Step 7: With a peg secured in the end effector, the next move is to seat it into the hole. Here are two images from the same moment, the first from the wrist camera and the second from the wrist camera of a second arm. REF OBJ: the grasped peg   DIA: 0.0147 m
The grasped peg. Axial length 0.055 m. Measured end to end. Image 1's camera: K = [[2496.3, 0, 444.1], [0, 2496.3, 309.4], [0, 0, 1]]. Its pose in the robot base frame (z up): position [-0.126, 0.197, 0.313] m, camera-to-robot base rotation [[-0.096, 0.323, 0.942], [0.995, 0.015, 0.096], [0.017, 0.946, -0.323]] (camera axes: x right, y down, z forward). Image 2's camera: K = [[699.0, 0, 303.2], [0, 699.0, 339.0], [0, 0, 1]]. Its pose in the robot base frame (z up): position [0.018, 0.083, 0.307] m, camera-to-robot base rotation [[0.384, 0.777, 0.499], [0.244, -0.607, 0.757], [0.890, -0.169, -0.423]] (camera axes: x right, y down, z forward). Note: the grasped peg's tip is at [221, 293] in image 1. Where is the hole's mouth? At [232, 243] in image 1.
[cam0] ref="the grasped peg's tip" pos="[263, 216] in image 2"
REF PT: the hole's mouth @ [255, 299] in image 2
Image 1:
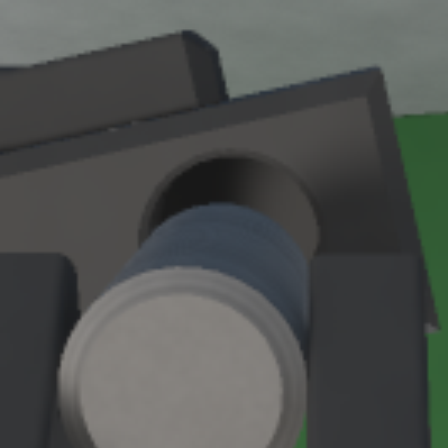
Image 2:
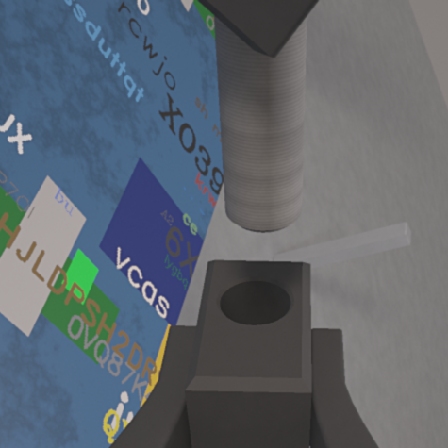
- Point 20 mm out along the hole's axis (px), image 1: [223, 264]
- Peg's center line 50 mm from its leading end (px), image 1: [186, 382]
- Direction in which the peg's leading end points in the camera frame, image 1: [-0.05, -0.11, 0.99]
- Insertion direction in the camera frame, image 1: [-0.05, -0.11, 0.99]
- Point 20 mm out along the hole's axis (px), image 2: [253, 220]
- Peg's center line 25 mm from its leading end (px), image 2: [261, 89]
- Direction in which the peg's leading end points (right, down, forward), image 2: [-0.02, 0.74, 0.67]
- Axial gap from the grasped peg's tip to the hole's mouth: 21 mm
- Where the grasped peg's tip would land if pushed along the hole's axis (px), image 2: [265, 301]
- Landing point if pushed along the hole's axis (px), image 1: [231, 267]
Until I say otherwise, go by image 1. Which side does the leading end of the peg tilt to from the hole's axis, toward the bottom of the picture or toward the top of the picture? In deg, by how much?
0 degrees
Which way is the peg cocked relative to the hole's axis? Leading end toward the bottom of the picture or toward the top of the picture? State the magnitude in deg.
0 degrees
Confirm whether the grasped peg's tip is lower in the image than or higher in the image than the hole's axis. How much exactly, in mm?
Lower, 2 mm
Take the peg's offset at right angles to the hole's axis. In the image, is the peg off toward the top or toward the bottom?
Bottom
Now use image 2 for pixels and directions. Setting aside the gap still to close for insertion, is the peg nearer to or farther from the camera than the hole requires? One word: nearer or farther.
nearer
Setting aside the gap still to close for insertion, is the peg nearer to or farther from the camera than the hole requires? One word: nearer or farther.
nearer
